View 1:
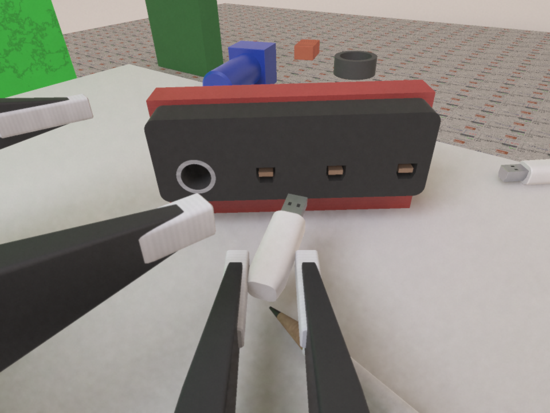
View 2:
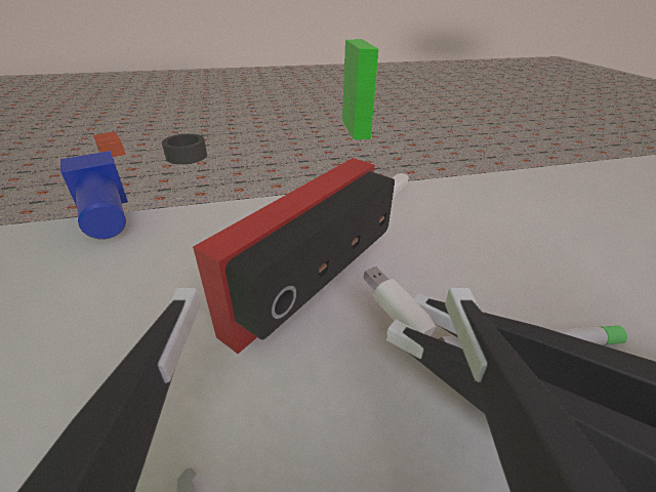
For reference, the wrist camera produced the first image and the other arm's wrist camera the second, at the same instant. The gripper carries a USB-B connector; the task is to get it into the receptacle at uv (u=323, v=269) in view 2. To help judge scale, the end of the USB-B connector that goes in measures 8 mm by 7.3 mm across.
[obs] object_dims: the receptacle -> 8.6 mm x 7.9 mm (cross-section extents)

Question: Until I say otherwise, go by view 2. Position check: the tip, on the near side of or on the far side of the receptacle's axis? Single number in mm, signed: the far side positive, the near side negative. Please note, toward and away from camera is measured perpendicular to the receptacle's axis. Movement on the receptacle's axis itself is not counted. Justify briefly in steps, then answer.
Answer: View 2: tip at (368, 272), receptacle at (323, 269)
View 1: tip at (297, 201), receptacle at (265, 175)
Let g be the gap along the axis, d the offset away from view 2's camera, and s the offset downward in view 2
s ≈ -9.1 mm
In view 2 it looks 22.6 mm out along the axis: 0.89 g + 0.46 d + 0.01 s = 22.6
In view 1 it looks 13.3 mm across the axis (right is positive): 0.75 d - 0.66 s = 13.3
Solving: g = 20.5 mm, d = 9.7 mm
Final answer: 9.7

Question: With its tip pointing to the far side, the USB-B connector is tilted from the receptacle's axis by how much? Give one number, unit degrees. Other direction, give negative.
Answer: 7

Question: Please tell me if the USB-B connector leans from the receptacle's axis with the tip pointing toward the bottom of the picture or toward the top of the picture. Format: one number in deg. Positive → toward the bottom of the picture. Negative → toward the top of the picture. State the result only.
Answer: -19

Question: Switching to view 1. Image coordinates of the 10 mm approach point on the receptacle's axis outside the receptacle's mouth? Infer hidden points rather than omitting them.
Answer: (265, 187)

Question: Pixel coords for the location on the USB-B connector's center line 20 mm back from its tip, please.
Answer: (283, 237)

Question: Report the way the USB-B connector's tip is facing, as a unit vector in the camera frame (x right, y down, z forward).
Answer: [0.31, -0.68, 0.67]

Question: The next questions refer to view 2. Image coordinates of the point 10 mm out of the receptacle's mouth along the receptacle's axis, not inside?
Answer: (338, 276)

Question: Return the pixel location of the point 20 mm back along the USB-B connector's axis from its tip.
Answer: (393, 298)

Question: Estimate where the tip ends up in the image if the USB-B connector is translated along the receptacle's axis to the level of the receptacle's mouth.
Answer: (338, 258)

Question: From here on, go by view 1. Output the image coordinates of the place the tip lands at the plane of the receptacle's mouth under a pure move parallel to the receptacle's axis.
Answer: (295, 175)
